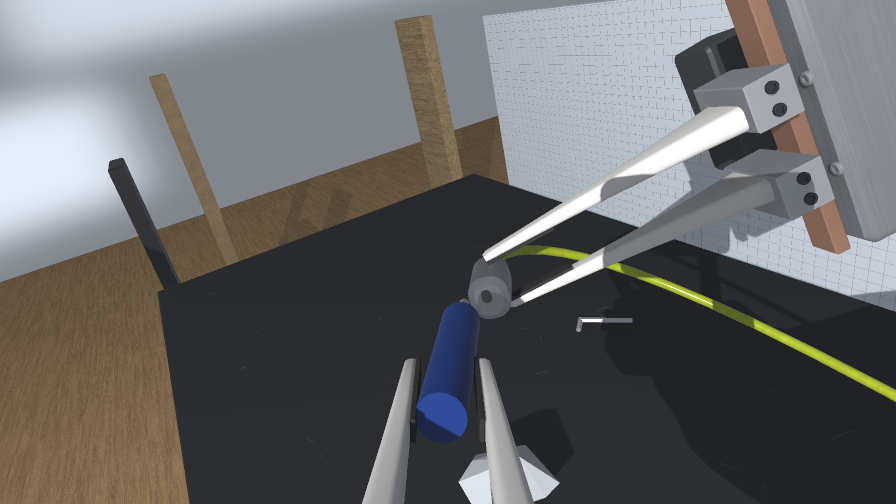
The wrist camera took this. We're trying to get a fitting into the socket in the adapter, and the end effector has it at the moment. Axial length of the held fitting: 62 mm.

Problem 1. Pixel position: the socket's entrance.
(486, 296)

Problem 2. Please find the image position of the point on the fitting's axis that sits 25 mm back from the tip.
(457, 340)

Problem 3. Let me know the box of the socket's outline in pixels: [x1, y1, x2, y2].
[480, 290, 492, 303]

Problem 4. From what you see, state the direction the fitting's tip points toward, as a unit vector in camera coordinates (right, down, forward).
[0.11, -0.30, 0.95]

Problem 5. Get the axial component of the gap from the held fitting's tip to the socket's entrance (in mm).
18

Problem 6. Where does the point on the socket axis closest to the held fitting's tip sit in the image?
(484, 318)

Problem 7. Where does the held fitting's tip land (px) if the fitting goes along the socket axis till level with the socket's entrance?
(468, 284)

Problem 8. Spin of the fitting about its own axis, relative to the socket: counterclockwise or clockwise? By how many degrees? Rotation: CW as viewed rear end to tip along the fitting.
19° clockwise

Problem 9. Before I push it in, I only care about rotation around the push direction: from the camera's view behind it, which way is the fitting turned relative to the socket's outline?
Clockwise

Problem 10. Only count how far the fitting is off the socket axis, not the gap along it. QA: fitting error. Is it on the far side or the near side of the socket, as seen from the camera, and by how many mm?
Near side, 3 mm

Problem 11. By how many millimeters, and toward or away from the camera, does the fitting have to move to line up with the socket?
3 mm away from the camera.
